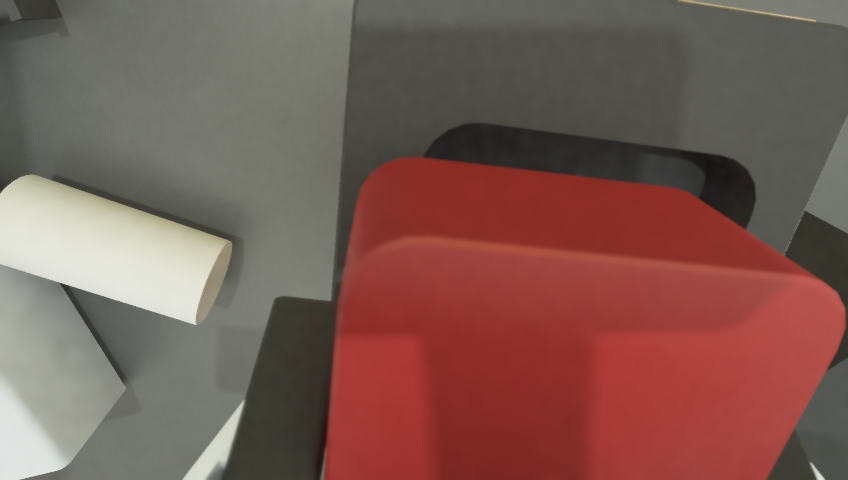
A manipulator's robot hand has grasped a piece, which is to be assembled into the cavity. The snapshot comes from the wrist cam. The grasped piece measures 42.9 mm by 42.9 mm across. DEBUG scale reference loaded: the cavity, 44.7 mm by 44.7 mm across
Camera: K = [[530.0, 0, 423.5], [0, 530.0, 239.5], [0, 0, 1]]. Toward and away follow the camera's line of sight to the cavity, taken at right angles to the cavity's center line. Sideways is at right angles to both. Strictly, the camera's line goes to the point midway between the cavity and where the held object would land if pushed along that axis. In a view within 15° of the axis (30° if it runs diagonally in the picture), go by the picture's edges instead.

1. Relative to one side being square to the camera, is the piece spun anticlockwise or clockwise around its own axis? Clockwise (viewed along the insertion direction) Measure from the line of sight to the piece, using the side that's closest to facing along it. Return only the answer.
clockwise
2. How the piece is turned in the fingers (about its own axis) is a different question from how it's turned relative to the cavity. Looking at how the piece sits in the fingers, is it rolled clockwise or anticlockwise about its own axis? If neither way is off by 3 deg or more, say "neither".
neither
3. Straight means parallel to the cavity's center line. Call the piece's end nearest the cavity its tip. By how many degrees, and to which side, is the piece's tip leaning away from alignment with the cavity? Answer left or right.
2 degrees, left
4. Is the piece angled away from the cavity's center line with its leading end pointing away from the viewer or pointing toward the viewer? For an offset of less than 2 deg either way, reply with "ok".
ok
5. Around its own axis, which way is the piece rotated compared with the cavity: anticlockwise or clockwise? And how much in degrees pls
0 deg
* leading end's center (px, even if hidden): (510, 327)
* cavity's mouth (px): (561, 294)
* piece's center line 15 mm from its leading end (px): (538, 407)
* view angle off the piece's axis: 36 deg
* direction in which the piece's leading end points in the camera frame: [-0.05, -0.42, 0.91]
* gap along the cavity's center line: 6.2 mm
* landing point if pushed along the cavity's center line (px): (503, 302)
